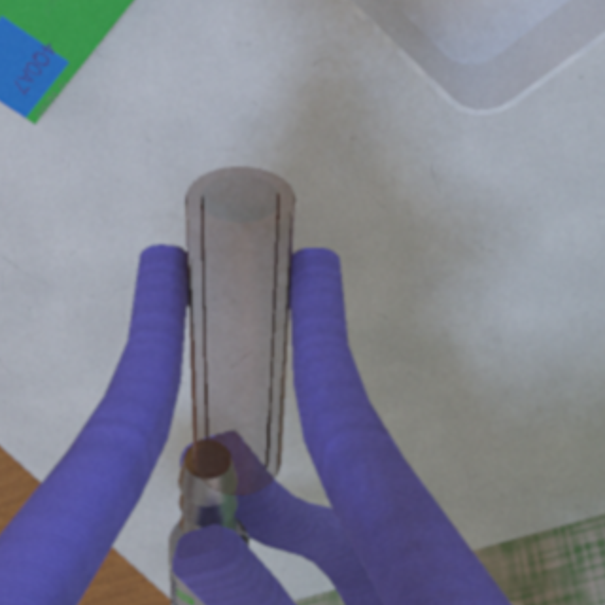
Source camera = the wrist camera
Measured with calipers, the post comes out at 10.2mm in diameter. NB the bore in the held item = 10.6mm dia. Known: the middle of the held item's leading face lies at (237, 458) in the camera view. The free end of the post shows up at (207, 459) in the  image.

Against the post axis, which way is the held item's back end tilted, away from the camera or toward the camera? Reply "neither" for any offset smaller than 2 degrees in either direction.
neither
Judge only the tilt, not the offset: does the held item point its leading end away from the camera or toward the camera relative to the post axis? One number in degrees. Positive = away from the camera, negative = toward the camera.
-1.3
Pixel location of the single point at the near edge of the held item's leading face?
(237, 496)
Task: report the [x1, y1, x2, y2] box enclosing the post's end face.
[184, 439, 231, 479]
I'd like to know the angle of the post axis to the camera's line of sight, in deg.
36.5 degrees
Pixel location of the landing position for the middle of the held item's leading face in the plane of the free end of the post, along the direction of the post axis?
(237, 459)
